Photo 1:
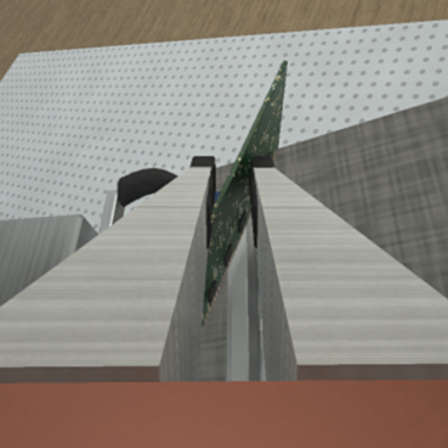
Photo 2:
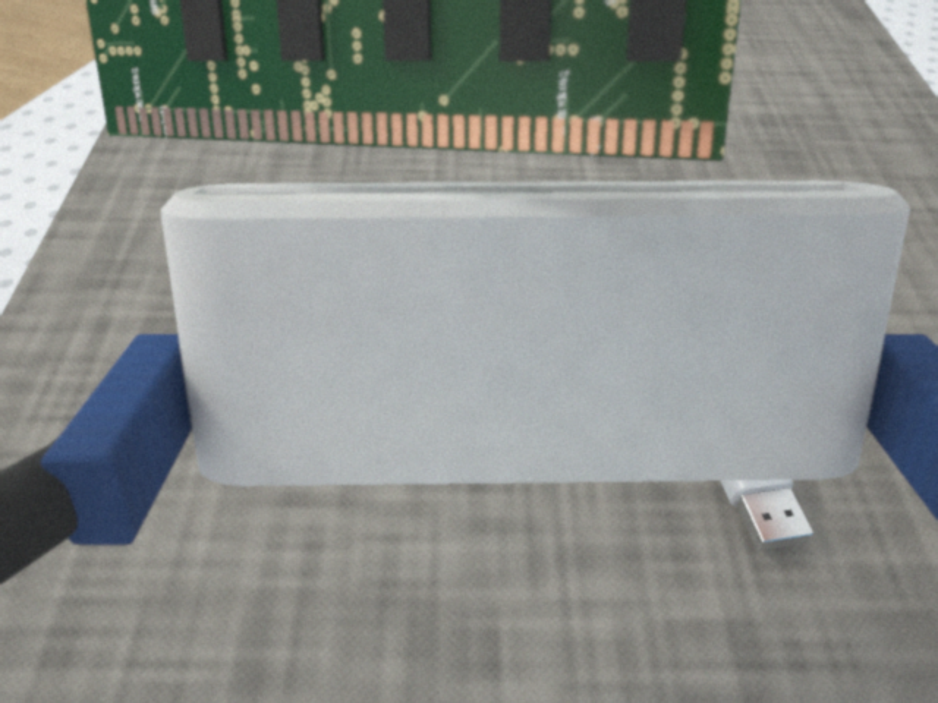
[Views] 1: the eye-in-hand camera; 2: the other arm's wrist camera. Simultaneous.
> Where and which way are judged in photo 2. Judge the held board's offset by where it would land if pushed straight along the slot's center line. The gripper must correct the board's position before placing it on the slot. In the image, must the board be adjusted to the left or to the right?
To the right

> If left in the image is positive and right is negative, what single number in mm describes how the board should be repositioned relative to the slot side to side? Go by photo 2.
-19.4 mm

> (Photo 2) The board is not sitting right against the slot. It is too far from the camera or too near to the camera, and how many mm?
Too near to the camera, by 3.2 mm.

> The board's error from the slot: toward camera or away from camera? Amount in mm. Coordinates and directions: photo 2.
Toward camera, 3.2 mm.

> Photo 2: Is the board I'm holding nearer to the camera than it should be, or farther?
It's nearer than it should be.
